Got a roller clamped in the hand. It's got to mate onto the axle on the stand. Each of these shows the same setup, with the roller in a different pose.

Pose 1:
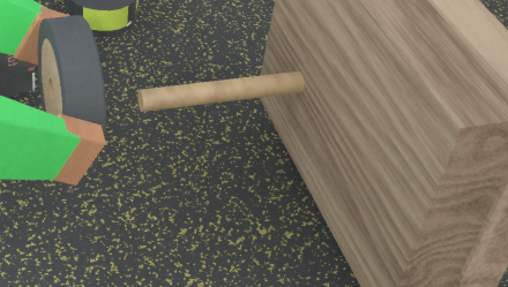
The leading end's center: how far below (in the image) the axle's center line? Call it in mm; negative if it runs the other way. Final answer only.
-7.3
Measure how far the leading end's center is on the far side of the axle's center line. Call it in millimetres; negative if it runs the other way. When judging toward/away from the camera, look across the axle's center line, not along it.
-6.7
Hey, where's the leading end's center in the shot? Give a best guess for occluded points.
(88, 85)
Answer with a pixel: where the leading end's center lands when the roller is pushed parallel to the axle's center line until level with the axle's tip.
(142, 79)
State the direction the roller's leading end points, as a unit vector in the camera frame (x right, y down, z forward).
[0.97, -0.10, 0.22]

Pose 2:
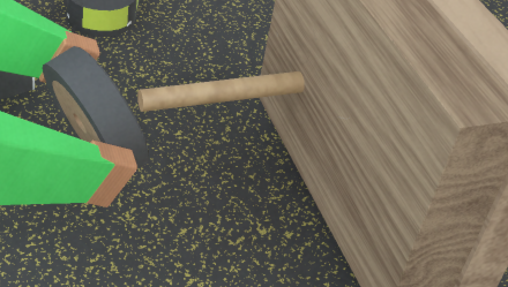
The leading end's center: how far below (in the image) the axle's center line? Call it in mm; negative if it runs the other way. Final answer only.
-0.2
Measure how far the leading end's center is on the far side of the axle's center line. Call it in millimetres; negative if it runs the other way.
3.7
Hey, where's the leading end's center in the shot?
(110, 103)
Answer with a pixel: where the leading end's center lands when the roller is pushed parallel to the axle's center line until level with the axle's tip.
(138, 100)
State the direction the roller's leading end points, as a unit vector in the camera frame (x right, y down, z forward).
[0.83, -0.50, 0.24]

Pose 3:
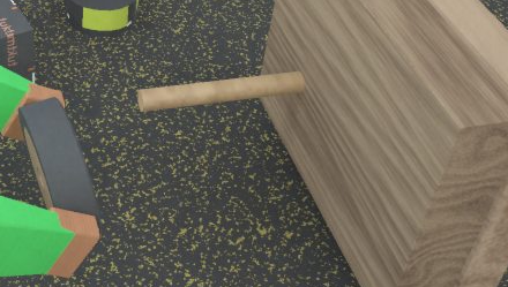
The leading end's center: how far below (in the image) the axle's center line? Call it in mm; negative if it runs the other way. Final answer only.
19.4
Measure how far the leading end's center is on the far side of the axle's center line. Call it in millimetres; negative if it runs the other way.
-10.4
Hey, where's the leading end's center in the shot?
(77, 166)
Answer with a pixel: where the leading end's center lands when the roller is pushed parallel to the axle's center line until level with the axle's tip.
(154, 155)
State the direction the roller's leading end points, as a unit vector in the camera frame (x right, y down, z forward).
[0.94, -0.29, 0.18]

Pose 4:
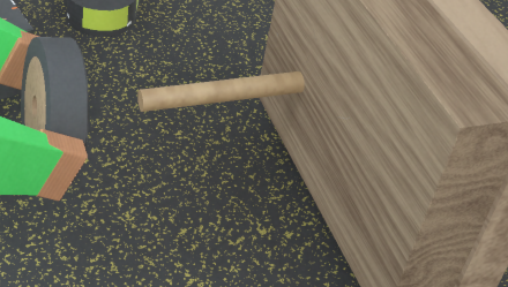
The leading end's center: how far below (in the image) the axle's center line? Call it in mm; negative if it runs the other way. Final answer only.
-0.7
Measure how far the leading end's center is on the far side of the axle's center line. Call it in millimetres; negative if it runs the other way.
1.9
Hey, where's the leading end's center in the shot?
(70, 106)
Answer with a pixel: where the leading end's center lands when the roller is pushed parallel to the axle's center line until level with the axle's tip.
(139, 98)
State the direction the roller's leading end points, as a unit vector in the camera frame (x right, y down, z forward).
[0.96, 0.02, 0.27]

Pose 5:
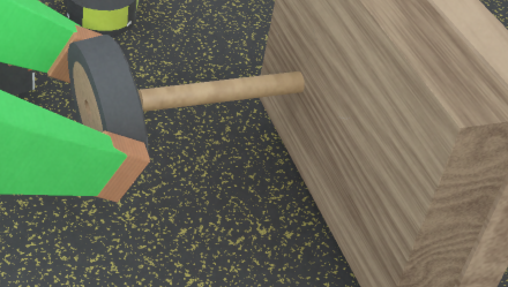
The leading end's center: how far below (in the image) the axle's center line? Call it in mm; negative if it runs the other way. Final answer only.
-0.3
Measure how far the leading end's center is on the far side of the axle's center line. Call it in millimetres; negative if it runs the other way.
-3.6
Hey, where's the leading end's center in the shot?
(123, 101)
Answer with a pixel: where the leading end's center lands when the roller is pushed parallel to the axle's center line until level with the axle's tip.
(142, 99)
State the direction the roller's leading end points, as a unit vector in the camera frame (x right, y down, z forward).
[0.95, -0.23, 0.21]

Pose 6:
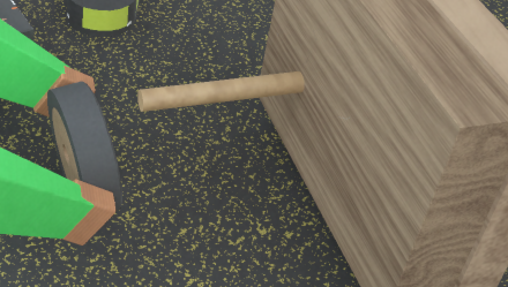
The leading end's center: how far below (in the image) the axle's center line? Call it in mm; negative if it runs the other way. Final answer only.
14.1
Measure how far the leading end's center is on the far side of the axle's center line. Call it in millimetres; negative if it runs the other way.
13.5
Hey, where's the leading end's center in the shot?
(100, 145)
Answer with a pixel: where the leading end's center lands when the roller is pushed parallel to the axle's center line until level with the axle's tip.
(137, 140)
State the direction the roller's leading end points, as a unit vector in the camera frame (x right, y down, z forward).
[0.95, -0.24, 0.20]

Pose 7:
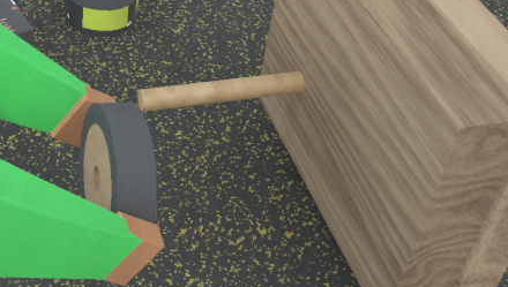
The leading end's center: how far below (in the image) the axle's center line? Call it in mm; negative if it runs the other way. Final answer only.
25.3
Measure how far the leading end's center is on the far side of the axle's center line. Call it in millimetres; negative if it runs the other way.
-17.1
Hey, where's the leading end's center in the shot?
(134, 176)
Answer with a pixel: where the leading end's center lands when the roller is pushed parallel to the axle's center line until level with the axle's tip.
(162, 173)
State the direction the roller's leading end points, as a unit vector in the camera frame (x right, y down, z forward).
[0.97, 0.00, 0.25]

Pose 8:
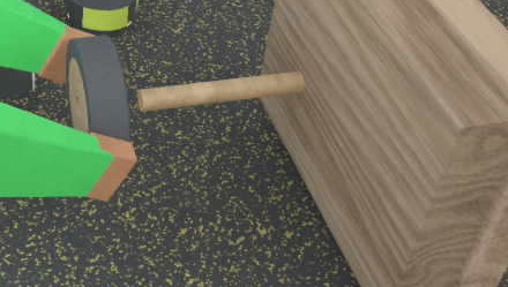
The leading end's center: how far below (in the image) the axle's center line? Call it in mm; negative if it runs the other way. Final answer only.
0.0
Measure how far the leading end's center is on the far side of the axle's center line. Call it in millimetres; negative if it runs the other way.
0.0
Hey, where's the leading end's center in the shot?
(114, 103)
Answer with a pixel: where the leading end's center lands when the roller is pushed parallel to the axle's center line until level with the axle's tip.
(140, 100)
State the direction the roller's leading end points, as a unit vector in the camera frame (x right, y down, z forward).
[0.98, -0.10, 0.18]
